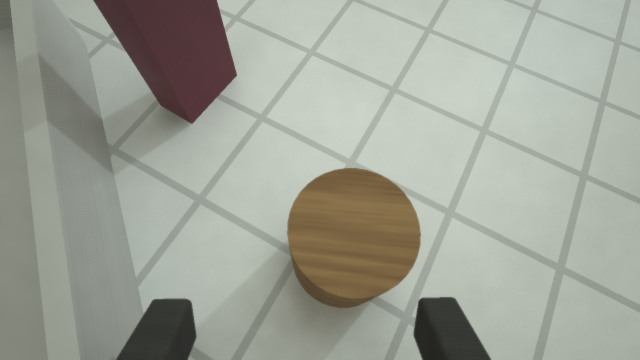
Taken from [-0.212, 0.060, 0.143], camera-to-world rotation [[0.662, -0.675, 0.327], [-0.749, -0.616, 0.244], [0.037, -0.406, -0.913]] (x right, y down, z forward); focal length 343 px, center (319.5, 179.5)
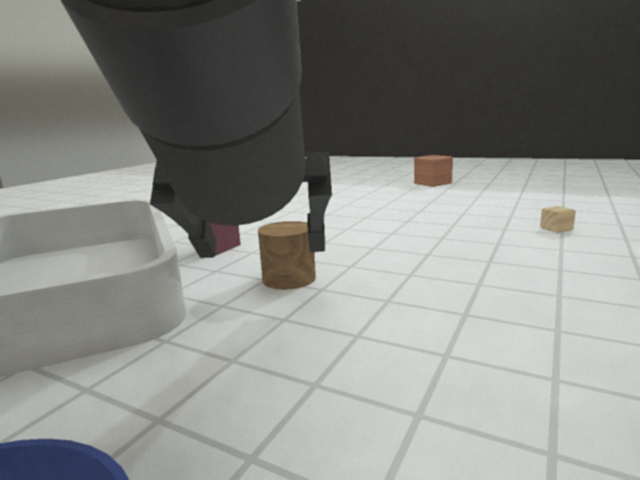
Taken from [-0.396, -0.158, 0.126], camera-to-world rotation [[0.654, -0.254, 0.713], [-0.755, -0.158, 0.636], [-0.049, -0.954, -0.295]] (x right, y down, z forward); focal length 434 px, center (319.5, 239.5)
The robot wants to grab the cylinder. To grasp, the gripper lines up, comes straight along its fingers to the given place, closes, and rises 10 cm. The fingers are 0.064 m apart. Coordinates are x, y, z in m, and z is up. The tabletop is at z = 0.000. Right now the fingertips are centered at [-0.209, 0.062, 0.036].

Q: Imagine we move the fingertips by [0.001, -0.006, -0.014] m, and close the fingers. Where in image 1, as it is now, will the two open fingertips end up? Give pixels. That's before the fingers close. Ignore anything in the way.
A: [222, 333] and [420, 331]

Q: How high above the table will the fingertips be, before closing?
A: 0.022 m

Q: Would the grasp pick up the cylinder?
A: No.
